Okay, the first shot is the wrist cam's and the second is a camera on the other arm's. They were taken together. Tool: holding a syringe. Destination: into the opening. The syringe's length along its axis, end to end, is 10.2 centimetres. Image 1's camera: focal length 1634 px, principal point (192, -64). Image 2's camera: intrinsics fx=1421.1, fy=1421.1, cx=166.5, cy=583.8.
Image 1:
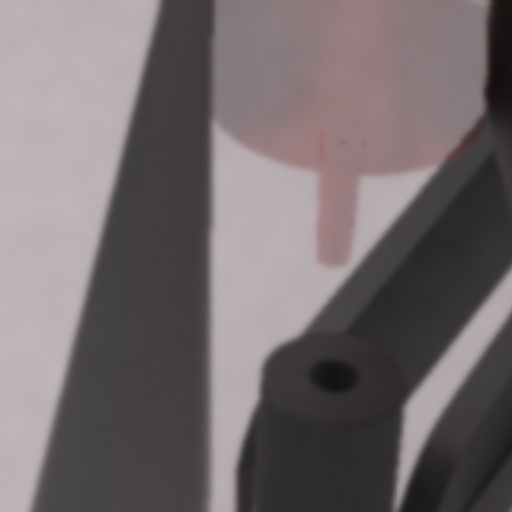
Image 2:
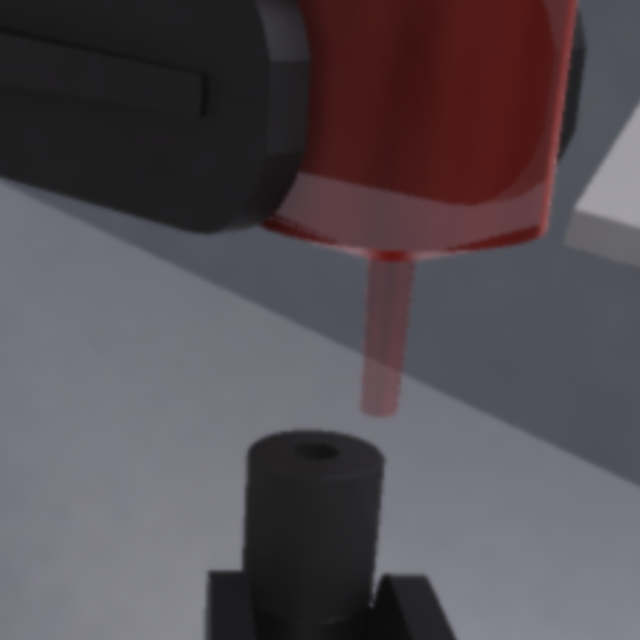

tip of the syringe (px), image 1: (333, 257)
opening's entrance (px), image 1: (334, 376)
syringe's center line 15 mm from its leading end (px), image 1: (344, 109)
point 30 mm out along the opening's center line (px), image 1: (359, 65)
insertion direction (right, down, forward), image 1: [-0.03, 0.91, 0.42]
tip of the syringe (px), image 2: (378, 411)
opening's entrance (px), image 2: (316, 451)
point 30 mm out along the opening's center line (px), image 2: (339, 104)
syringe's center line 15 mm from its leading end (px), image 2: (394, 231)
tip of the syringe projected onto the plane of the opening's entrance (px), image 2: (372, 480)
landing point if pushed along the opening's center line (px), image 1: (328, 315)

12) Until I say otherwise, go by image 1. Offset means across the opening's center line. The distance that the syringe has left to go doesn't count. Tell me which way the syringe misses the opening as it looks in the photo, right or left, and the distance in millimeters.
Left, 0.9 millimeters

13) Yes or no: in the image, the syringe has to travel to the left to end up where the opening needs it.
No

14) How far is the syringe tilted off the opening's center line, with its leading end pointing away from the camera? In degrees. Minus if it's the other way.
0

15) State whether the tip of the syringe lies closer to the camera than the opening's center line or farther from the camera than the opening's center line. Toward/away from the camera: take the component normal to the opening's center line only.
farther

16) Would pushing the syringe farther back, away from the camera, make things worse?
Yes
